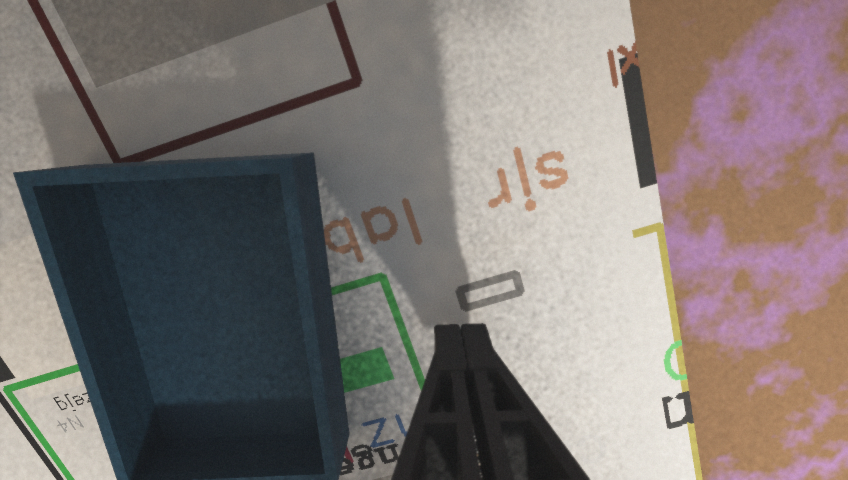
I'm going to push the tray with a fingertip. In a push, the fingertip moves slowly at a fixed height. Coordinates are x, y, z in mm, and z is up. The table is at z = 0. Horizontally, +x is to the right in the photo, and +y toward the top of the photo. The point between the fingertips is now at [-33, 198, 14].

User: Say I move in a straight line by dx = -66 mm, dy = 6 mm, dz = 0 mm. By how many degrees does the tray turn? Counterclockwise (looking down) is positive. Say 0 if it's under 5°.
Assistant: 0

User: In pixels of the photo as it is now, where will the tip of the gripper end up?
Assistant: [263, 335]

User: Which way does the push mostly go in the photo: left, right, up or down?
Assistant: left

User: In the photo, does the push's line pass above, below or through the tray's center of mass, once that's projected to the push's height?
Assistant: Through it
